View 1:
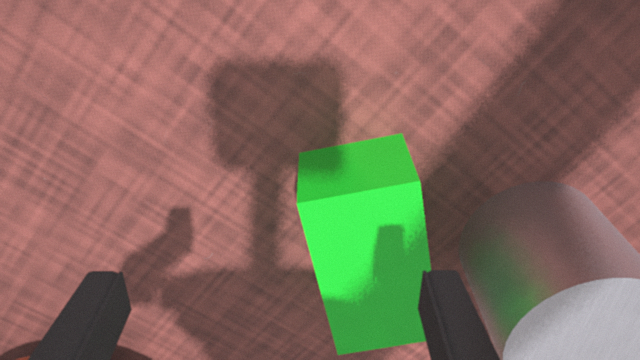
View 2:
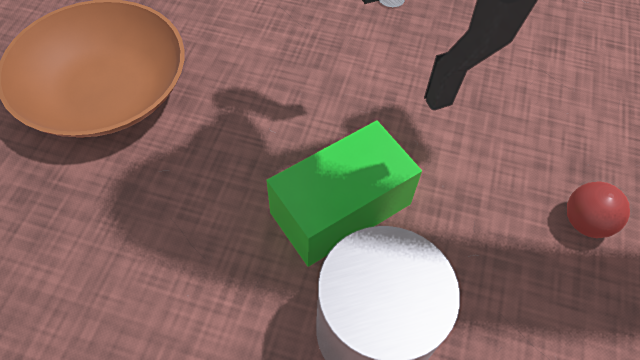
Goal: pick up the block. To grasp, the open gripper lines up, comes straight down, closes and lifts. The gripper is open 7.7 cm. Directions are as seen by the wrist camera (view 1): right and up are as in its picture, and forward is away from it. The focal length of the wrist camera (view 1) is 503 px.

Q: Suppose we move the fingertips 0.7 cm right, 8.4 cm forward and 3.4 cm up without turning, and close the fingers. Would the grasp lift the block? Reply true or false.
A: false

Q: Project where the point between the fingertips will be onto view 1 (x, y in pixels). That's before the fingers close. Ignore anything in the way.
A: [307, 169]

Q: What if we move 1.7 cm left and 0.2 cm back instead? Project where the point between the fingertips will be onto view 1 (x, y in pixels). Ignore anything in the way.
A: [208, 291]

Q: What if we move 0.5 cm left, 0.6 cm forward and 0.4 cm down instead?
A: [257, 300]

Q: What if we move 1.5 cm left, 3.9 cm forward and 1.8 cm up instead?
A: [240, 213]

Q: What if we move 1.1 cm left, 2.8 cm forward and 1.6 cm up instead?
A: [246, 221]

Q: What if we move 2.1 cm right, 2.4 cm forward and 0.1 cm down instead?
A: [348, 276]

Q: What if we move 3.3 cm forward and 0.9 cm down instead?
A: [283, 296]

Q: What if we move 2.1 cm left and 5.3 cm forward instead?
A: [231, 258]
